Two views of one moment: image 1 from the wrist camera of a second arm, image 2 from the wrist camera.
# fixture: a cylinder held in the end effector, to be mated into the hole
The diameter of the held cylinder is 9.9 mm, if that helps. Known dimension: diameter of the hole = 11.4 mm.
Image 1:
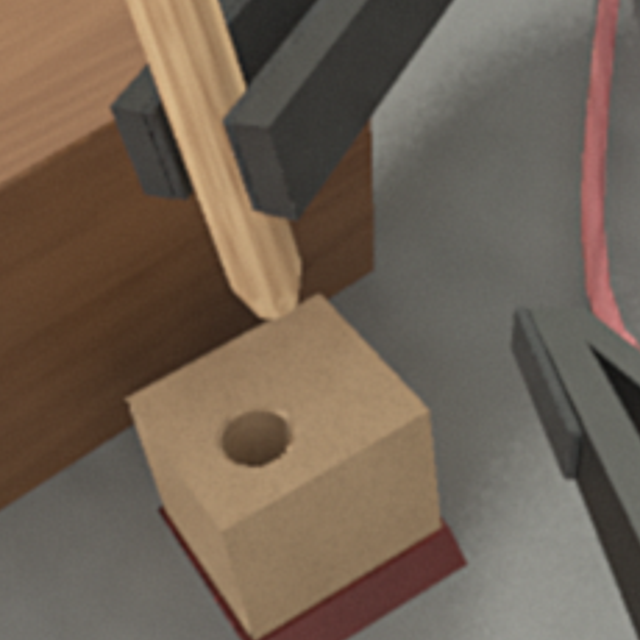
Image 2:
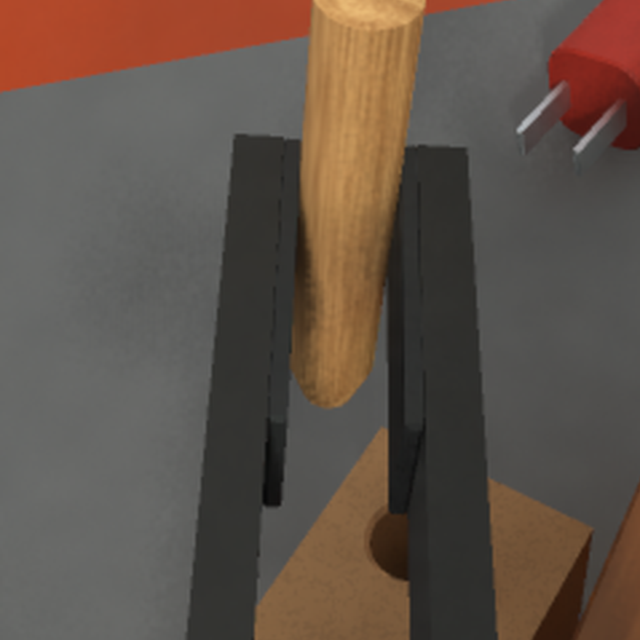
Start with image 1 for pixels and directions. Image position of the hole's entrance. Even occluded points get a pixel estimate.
(255, 435)

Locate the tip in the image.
(275, 302)

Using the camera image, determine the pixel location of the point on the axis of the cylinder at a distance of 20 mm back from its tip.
(238, 193)

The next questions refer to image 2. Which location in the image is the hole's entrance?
(412, 539)

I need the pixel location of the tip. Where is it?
(327, 386)

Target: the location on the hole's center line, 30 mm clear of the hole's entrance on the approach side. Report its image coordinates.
(409, 409)

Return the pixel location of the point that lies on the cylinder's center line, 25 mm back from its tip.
(342, 244)

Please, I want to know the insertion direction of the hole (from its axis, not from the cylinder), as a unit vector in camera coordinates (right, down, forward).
[0.07, 0.68, 0.73]

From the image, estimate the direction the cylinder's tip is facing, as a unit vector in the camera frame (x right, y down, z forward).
[-0.05, 0.68, 0.73]

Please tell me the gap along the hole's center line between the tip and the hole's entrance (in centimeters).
3.48

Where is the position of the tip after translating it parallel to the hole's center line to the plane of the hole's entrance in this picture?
(341, 539)

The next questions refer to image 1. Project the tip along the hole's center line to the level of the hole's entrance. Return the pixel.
(307, 453)

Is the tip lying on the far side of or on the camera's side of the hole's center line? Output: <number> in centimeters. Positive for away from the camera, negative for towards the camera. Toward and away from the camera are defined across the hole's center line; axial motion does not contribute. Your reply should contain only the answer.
-0.59

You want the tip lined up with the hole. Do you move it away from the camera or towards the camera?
away

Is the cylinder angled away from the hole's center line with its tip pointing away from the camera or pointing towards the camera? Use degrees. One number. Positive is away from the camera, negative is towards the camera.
-4

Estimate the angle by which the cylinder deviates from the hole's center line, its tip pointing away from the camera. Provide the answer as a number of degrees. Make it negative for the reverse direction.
-4

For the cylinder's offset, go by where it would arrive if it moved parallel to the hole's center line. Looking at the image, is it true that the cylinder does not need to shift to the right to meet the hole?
Yes
